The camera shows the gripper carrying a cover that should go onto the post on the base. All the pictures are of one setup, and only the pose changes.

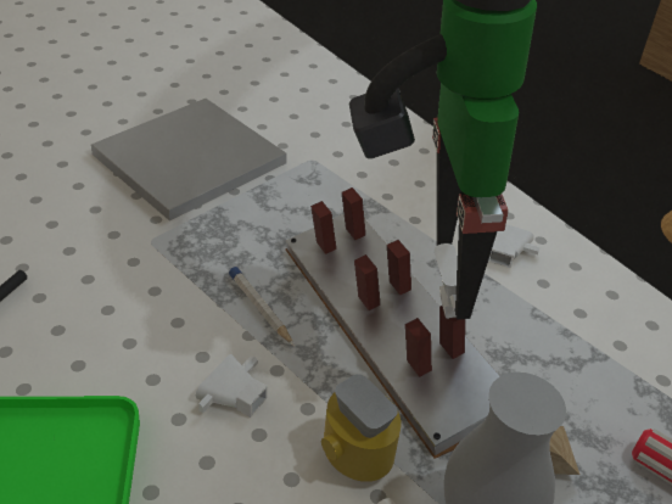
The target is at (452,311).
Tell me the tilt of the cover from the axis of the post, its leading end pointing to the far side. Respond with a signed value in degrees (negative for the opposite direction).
-7

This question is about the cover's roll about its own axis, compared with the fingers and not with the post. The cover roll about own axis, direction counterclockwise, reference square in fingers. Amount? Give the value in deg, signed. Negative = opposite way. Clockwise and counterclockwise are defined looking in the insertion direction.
0

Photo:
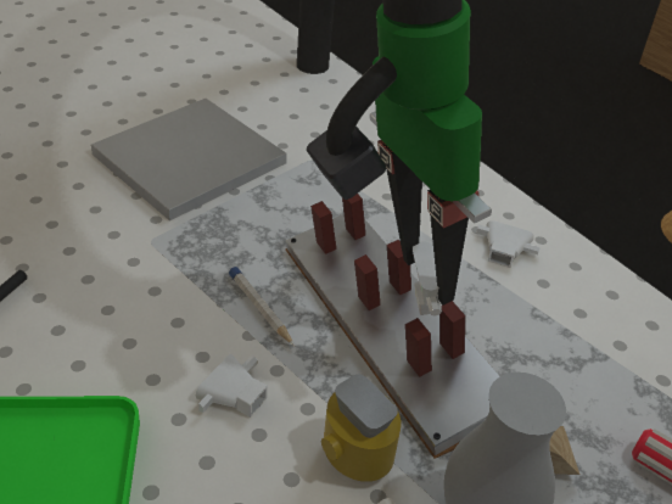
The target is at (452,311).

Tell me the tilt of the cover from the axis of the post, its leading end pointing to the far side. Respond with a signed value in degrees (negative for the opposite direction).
0

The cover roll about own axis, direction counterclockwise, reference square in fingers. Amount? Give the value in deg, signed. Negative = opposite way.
-23

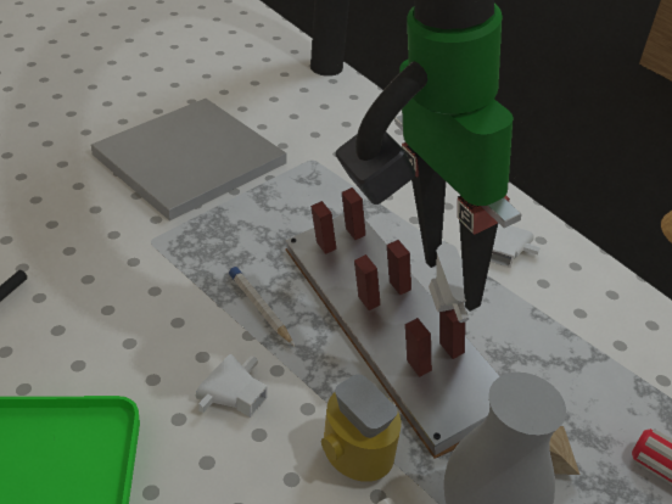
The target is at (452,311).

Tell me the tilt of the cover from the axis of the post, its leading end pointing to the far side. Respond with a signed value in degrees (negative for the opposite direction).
14

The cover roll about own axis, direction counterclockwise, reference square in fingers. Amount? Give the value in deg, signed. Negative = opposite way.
-14

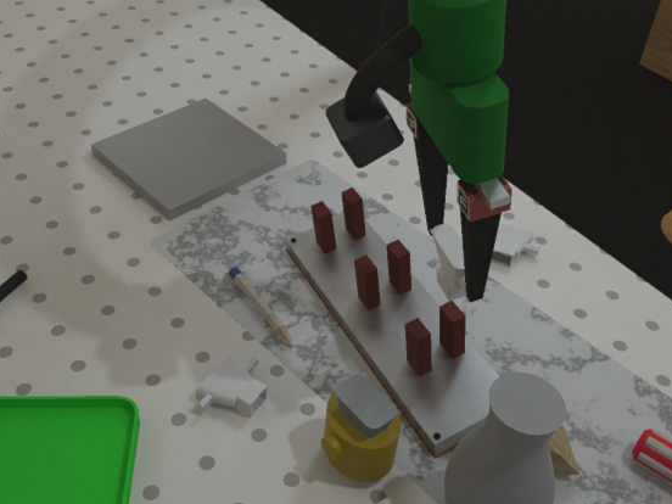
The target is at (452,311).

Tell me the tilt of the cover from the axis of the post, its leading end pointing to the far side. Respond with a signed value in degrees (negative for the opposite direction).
-3

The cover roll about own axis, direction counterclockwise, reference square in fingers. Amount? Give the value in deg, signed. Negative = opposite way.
0

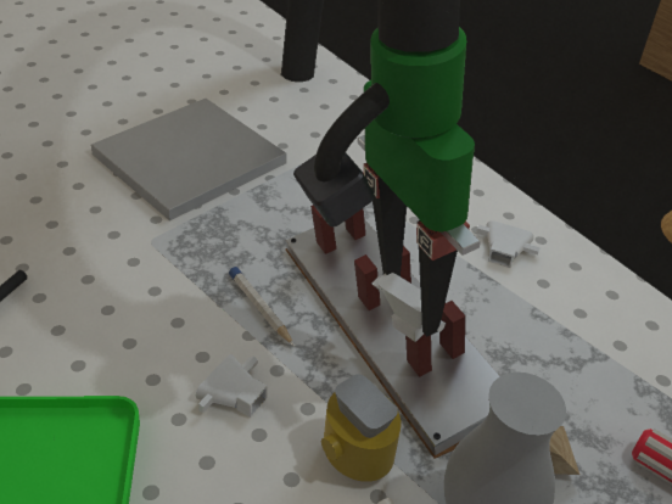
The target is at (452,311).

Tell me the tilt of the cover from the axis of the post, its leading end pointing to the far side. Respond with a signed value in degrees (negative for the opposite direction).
1

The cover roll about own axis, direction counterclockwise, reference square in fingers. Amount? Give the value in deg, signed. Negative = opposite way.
17

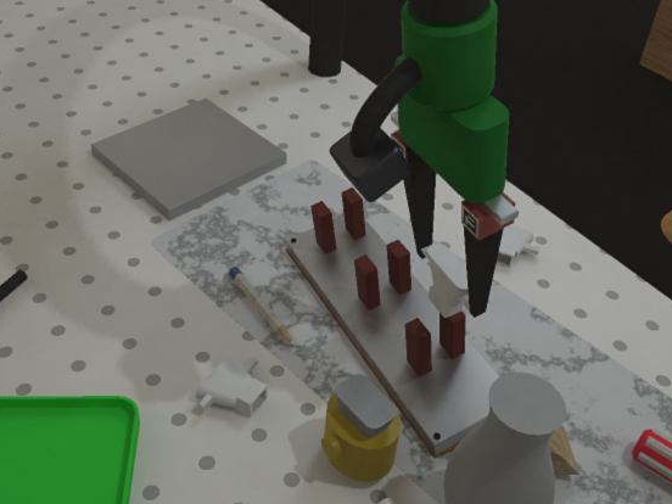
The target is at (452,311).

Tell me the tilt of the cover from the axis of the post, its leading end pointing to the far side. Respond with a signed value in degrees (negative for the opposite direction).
-1

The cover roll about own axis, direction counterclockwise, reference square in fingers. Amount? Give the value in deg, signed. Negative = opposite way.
0

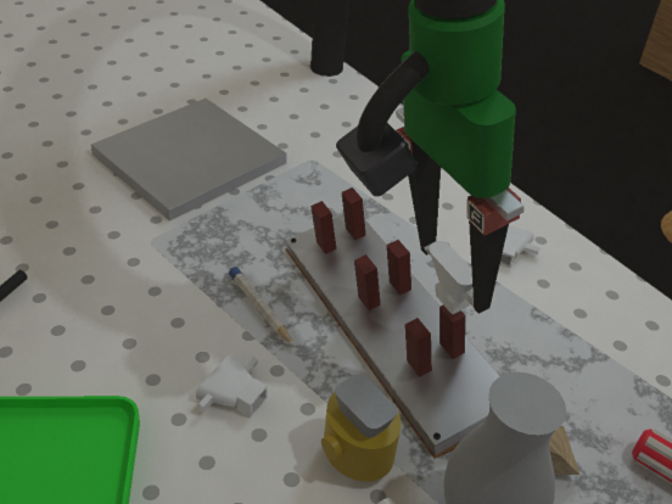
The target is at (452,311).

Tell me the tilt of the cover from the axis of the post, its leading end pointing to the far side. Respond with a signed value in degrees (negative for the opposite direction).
0

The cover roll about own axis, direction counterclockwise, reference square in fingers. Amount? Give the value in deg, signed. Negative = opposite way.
0

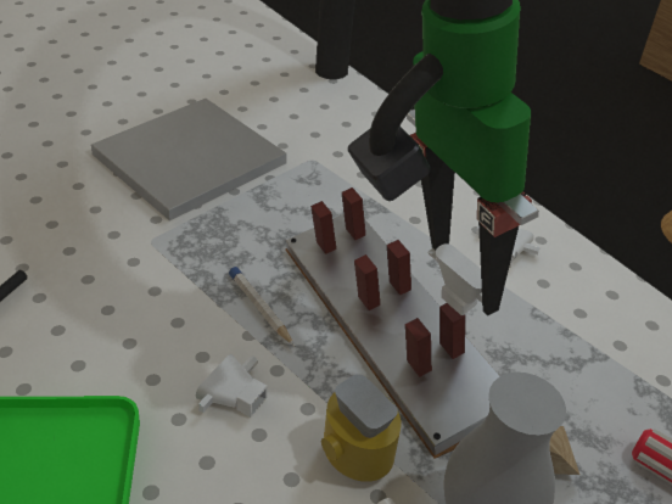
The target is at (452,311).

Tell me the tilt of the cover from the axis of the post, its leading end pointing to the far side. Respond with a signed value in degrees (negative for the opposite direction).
4

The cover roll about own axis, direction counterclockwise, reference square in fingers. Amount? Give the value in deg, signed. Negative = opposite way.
10
